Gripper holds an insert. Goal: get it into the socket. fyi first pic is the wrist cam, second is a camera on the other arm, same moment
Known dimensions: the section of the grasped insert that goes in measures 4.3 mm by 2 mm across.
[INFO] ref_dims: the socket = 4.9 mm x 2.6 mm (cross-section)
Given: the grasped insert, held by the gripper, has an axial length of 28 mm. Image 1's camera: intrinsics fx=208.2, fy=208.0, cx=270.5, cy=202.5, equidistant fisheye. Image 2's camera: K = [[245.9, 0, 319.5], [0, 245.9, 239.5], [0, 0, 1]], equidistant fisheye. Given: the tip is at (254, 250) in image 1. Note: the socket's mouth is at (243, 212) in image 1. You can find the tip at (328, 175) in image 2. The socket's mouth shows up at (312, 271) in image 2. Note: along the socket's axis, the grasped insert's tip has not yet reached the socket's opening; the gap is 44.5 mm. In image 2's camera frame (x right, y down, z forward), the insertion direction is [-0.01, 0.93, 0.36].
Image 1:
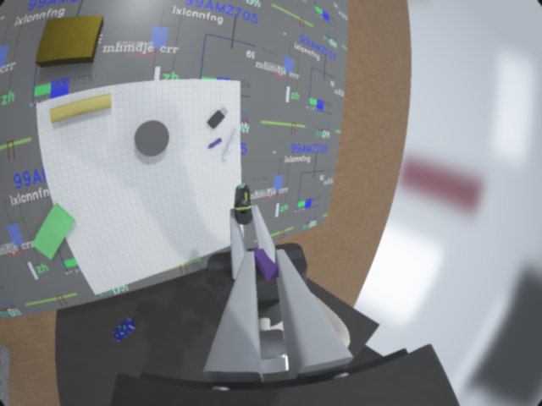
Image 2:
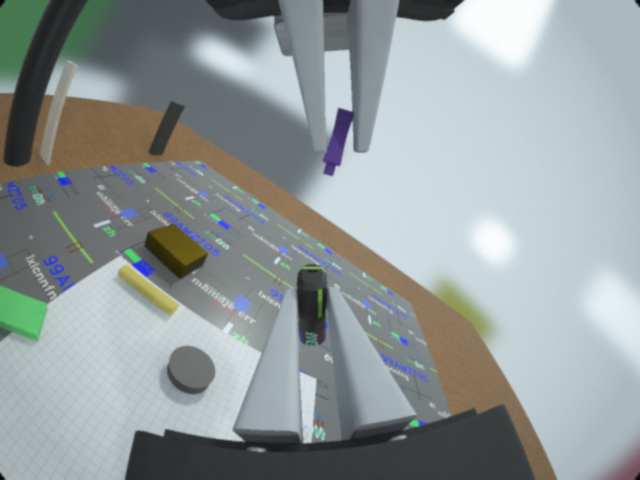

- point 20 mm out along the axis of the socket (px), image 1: (243, 226)
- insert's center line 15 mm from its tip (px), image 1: (263, 261)
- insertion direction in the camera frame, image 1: [-0.12, -0.44, 0.89]
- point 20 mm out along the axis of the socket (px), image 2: (312, 230)
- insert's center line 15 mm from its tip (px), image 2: (337, 140)
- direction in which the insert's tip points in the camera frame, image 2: [-0.27, 0.95, 0.14]
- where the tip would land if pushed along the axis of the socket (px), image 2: (326, 273)
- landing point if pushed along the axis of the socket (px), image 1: (251, 214)
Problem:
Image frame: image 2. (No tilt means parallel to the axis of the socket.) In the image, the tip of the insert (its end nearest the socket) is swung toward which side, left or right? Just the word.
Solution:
left
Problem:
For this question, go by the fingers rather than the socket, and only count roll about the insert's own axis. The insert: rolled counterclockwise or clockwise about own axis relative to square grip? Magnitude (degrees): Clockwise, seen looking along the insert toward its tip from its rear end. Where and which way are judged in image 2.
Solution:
Hard to tell from this view: probably between 22 degrees clockwise and 22 degrees counterclockwise. I'd look again from closer, or from another side.
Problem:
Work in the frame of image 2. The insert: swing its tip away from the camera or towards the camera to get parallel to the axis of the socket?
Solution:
away
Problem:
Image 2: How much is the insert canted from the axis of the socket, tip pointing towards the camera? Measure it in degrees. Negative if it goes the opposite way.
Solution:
13
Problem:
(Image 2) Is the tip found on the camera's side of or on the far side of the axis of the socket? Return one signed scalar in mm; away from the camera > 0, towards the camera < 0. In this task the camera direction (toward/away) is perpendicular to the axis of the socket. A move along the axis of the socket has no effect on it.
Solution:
-2.6
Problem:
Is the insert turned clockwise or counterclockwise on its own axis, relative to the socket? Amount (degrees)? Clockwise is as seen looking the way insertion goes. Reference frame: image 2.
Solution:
Can't tell exactly from this view: probably between 22 degrees clockwise and 21 degrees counterclockwise. A closer look or another angle would help.
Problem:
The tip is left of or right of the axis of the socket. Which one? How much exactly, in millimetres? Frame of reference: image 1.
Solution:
6.5 mm right
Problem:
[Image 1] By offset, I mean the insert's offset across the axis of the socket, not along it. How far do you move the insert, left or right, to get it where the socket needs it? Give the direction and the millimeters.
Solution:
6.5 mm left
